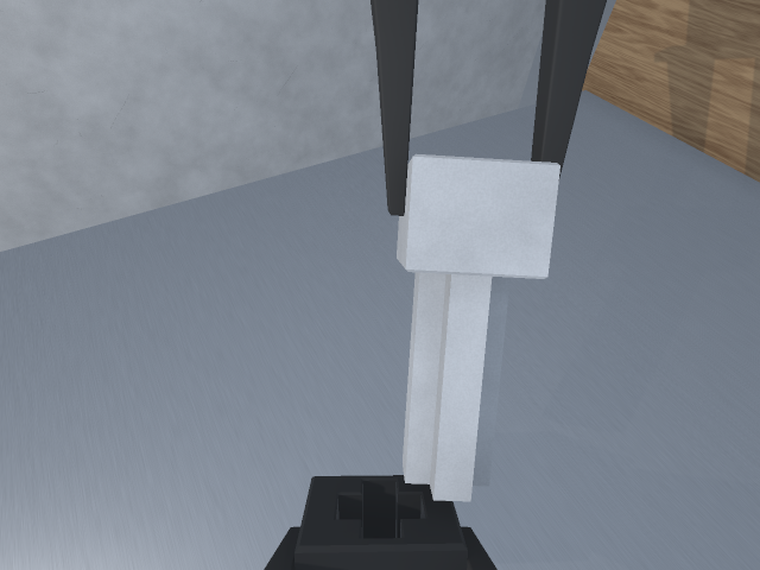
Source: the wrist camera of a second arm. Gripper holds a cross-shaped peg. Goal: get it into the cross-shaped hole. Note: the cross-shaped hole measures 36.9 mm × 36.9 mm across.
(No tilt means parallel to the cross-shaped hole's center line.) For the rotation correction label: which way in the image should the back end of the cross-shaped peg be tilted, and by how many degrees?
Left, 3°
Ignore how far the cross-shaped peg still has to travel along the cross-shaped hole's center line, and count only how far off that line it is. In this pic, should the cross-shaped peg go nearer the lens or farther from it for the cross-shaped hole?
Nearer
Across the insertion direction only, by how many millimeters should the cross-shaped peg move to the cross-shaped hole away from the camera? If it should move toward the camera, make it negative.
-10.7 mm
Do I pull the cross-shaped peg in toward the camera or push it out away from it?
Pull it in toward the camera, 10.7 mm.
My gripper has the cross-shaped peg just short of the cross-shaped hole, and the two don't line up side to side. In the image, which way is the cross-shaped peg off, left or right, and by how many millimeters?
Right, 27.6 mm
